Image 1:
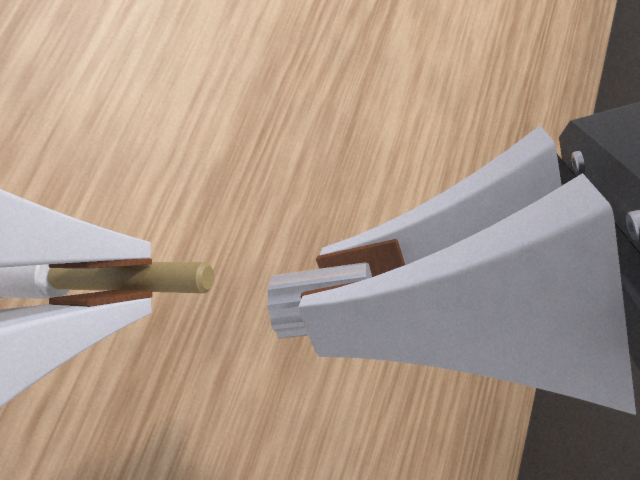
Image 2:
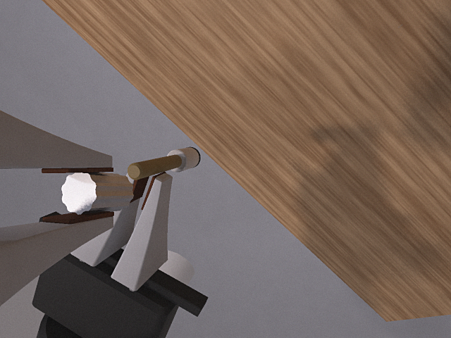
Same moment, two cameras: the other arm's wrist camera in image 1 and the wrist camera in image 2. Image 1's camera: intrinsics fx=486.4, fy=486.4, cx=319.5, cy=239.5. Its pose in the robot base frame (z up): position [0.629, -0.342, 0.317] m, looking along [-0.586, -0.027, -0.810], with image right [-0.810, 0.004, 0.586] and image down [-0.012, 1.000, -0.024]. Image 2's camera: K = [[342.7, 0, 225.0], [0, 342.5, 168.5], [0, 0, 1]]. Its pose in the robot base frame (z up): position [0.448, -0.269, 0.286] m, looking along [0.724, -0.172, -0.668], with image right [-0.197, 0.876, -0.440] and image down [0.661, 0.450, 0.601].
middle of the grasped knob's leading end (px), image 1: (278, 306)
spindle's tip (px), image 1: (208, 277)
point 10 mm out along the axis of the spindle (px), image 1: (241, 278)
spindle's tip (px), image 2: (134, 171)
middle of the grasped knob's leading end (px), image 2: (117, 192)
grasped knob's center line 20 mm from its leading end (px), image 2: (84, 192)
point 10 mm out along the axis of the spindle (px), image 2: (122, 174)
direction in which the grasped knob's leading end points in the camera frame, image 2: [0.31, 0.06, 0.95]
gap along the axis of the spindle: 21.7 mm
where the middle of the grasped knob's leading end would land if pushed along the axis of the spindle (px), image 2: (142, 183)
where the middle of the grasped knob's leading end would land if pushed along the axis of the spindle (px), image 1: (201, 303)
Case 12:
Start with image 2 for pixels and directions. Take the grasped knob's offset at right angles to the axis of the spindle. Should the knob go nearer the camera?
No
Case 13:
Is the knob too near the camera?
Yes
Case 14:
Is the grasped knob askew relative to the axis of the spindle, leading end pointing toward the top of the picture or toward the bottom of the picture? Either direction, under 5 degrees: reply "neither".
down
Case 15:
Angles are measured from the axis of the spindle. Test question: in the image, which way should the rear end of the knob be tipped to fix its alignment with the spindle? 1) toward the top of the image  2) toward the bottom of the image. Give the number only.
2
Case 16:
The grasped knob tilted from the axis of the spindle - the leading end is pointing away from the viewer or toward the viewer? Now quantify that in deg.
toward, 1 degree
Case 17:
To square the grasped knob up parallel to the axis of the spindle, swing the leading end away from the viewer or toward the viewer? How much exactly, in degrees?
away, 1 degree
